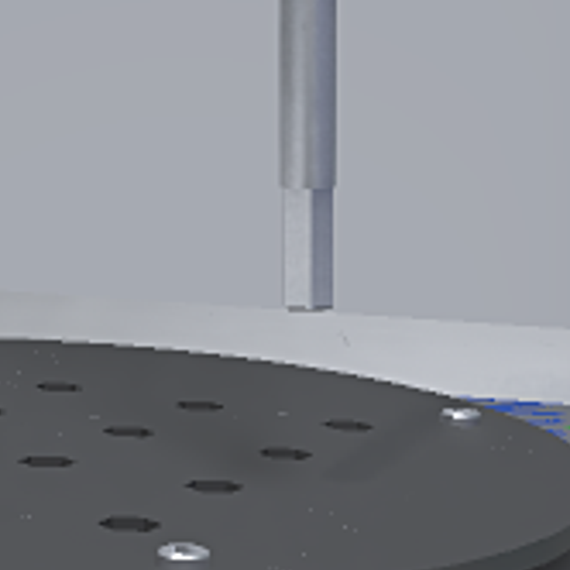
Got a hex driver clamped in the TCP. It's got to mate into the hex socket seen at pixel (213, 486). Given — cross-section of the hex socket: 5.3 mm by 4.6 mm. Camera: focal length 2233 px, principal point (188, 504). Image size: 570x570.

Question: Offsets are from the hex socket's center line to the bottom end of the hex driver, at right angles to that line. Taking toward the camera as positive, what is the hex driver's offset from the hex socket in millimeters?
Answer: 5 mm
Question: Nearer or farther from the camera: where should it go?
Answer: farther
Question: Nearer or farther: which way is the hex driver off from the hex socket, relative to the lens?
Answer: Nearer
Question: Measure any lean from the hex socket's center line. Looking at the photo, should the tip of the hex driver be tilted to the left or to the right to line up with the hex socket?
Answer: To the left.
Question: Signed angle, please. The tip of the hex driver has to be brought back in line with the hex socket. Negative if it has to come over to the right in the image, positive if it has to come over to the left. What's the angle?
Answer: 3°
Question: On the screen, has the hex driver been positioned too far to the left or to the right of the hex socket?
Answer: It has been positioned too far to the right.
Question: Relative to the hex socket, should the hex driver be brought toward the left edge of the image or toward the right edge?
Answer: It should be brought toward the left edge.
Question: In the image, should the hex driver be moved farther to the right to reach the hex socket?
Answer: No
